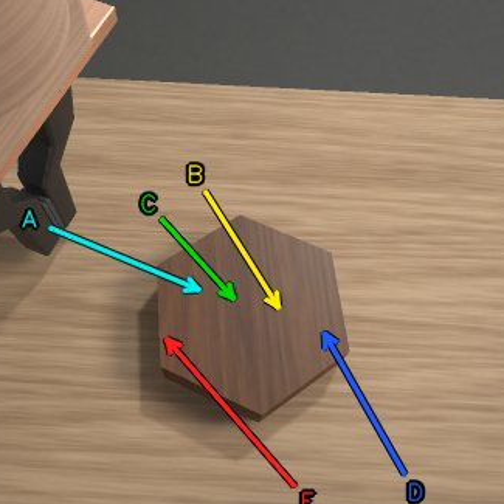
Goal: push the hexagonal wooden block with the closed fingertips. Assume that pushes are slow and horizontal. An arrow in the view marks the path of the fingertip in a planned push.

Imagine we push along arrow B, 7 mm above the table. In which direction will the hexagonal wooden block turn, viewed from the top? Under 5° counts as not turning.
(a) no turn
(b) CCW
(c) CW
c
